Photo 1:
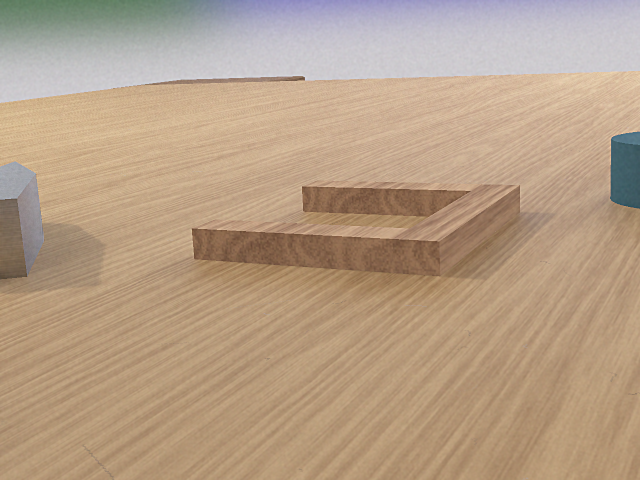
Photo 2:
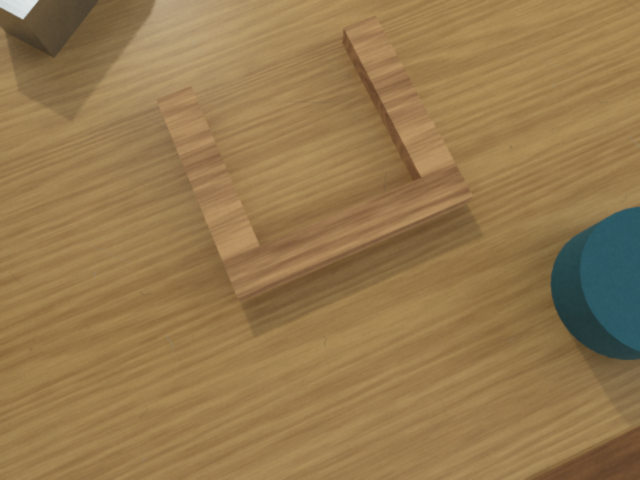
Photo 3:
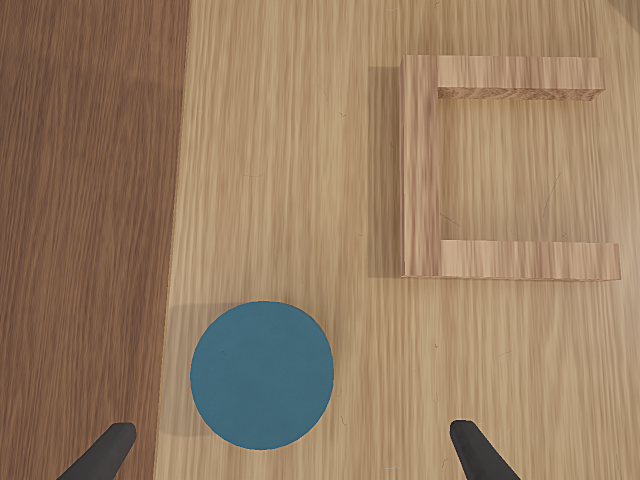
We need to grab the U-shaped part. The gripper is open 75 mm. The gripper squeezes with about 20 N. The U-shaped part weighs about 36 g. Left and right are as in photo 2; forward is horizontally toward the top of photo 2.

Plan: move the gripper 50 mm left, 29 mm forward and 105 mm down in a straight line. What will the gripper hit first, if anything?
The cylinder
